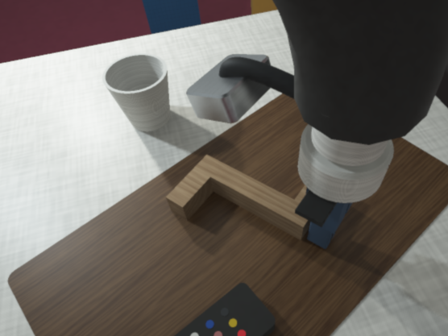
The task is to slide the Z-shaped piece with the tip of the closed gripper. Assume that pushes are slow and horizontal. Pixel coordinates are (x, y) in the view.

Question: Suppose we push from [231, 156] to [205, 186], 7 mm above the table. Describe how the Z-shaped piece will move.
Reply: It slides, and turns counterclockwise by about 20° (seen from above).
